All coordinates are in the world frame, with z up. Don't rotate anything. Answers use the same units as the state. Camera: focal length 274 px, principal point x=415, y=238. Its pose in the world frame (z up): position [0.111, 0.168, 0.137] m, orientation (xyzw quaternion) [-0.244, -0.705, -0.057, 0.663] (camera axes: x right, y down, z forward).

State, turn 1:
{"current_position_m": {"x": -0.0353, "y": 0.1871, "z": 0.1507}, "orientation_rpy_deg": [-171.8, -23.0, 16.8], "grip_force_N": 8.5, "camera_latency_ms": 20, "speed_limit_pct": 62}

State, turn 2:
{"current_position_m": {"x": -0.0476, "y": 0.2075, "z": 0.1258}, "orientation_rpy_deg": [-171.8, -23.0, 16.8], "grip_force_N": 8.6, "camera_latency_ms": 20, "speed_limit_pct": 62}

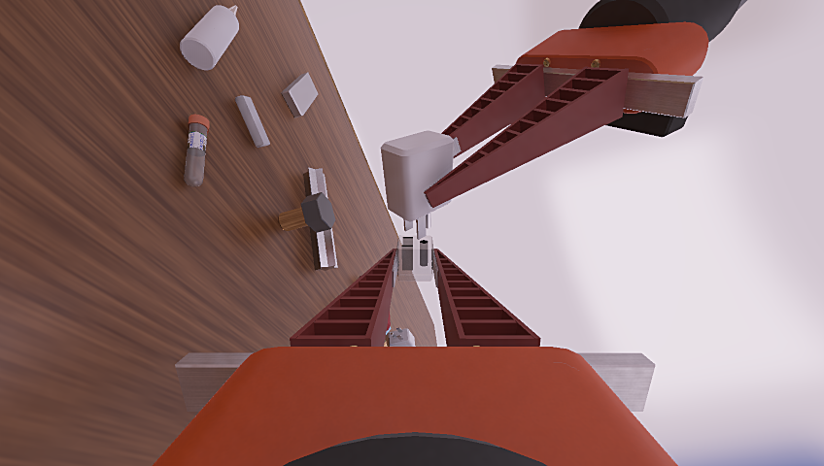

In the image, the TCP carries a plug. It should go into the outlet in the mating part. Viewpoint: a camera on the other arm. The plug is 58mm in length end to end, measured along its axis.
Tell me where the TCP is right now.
{"x": -0.0476, "y": 0.2075, "z": 0.1258}

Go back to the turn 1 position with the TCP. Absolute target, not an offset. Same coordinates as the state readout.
{"x": -0.0353, "y": 0.1871, "z": 0.1507}
